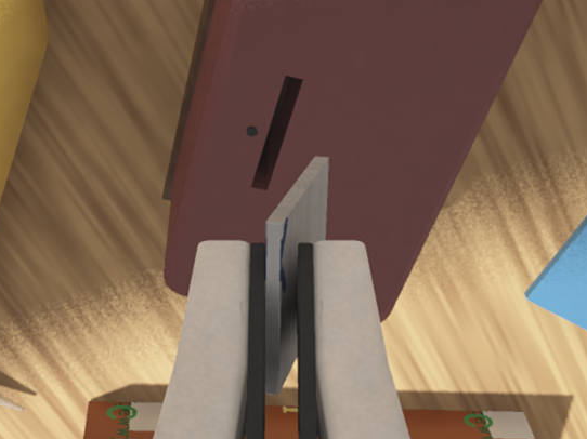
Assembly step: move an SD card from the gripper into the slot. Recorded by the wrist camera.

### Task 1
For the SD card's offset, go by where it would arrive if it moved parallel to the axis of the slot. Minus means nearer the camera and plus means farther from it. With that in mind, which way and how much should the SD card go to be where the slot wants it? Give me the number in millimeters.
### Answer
+4.5 mm
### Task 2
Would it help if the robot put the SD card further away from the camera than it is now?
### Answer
Yes
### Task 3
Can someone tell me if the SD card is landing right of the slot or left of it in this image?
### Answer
It's landing right of it.
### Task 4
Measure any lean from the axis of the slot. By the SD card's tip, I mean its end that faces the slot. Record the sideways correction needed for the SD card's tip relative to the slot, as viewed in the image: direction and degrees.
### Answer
Left, 12°
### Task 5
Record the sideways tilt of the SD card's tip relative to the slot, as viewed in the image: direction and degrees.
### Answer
Right, 12°
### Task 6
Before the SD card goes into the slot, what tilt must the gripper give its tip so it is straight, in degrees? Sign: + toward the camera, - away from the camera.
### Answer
+22°
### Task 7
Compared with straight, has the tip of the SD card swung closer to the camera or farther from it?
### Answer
farther
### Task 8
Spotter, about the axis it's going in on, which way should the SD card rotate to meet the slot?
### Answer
Clockwise
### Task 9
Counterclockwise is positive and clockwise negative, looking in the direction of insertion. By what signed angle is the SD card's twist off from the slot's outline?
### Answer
+16°
